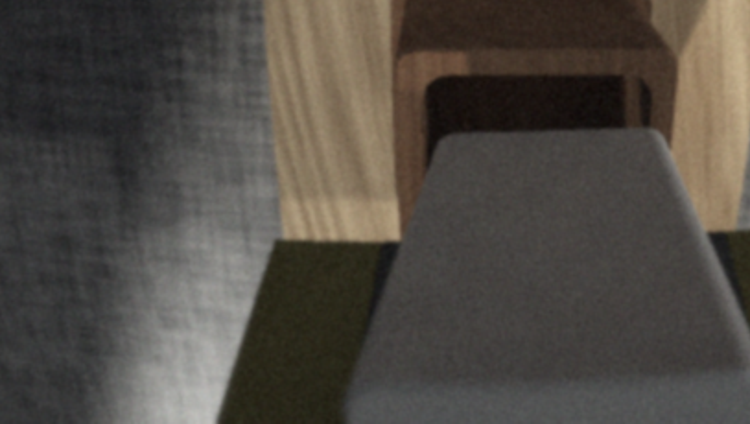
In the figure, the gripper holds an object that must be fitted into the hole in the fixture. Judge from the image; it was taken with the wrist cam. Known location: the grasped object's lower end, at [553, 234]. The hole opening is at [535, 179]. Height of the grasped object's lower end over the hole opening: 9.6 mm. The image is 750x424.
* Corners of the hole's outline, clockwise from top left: [420, 74], [654, 74], [636, 266], [425, 272]
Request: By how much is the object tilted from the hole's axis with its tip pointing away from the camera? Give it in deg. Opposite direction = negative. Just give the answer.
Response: 9
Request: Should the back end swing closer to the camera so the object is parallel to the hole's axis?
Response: No
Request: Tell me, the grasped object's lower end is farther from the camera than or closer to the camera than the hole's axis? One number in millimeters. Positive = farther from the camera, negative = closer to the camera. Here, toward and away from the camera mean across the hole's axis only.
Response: 2.3
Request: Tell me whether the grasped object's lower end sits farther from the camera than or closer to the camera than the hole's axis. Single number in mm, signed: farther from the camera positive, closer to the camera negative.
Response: 2.3
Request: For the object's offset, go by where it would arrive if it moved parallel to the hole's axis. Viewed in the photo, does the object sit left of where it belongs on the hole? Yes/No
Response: No
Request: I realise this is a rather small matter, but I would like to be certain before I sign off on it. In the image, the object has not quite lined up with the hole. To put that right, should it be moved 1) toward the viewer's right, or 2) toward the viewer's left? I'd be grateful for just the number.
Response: 2
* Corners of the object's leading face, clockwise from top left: [439, 136], [661, 129], [658, 321], [454, 327]
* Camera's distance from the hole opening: 10.5 cm
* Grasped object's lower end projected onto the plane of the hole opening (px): [544, 193]
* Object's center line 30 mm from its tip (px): [558, 384]
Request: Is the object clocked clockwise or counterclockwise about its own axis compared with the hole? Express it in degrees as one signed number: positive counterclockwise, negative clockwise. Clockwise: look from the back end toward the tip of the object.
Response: 4
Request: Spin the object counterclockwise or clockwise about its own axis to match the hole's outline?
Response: Clockwise
